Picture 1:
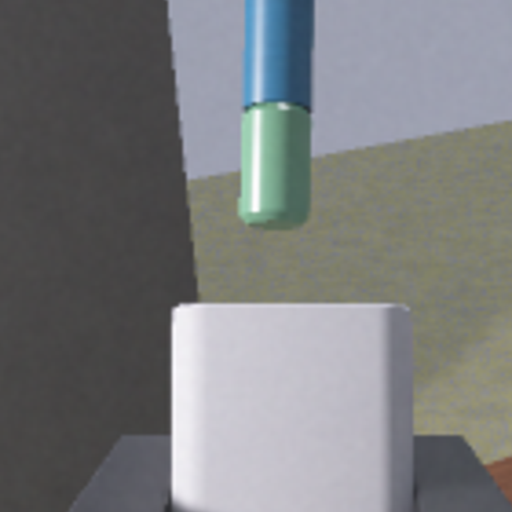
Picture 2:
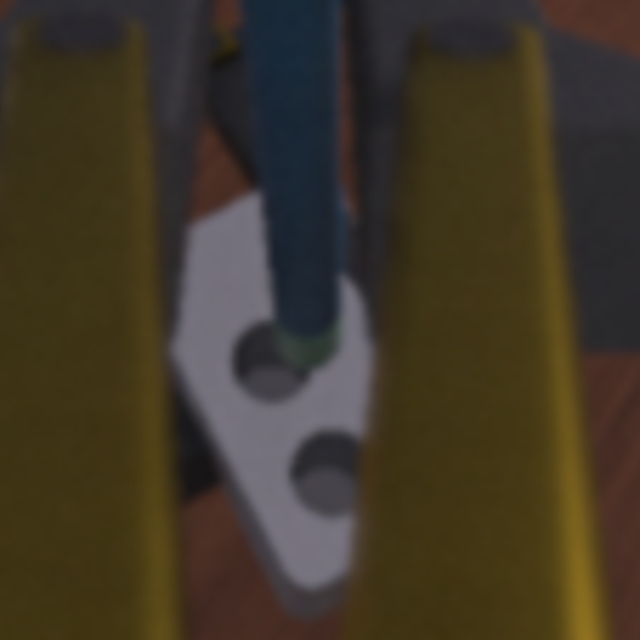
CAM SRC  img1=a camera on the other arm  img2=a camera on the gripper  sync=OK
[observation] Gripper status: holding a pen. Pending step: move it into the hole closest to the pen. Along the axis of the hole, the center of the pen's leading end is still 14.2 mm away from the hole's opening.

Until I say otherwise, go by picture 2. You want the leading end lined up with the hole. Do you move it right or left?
left
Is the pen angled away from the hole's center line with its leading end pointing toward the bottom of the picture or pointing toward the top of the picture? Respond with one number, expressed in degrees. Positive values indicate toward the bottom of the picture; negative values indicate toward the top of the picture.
1
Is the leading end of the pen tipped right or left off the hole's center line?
right
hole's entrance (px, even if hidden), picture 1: [304, 331]
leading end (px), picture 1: [274, 225]
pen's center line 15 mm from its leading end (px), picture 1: [277, 109]
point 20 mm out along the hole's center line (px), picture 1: [304, 174]
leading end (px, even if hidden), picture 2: [309, 338]
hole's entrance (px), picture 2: [272, 360]
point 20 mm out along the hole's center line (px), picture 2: [273, 320]
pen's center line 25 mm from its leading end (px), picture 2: [305, 278]
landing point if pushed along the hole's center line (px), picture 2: [306, 366]
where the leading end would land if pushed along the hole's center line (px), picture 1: [274, 335]
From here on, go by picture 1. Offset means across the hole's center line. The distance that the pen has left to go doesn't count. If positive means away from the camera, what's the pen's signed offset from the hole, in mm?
+3.0 mm
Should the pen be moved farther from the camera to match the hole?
No
